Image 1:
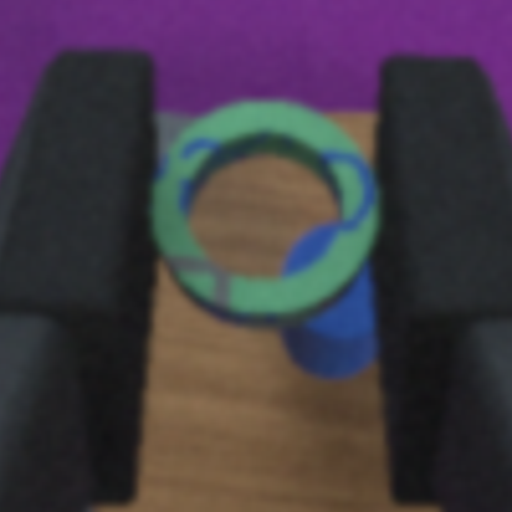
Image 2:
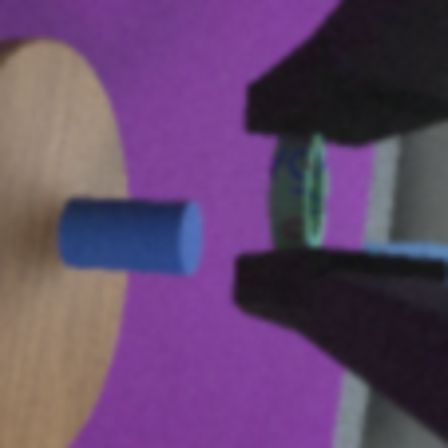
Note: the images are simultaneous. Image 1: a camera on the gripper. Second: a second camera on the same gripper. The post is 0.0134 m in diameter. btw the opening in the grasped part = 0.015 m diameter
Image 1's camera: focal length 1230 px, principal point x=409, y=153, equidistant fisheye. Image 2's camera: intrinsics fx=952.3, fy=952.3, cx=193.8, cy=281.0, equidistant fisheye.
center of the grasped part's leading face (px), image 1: x=264, y=226
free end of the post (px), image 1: x=342, y=279
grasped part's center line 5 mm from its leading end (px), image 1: x=264, y=209
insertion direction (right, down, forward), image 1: [-0.11, 0.37, 0.92]
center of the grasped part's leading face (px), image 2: x=280, y=194
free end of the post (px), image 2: x=191, y=238
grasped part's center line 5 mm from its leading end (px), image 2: x=308, y=195
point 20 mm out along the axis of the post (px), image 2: x=302, y=244
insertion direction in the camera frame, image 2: [-0.96, -0.06, 0.29]
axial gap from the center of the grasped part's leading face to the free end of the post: 15.4 mm
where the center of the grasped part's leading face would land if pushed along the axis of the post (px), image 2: x=196, y=190
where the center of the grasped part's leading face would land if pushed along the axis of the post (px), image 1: x=264, y=270
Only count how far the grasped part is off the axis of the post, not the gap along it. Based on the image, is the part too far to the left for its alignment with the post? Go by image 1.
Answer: Yes
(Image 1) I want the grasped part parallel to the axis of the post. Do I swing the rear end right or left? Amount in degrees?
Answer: 0°
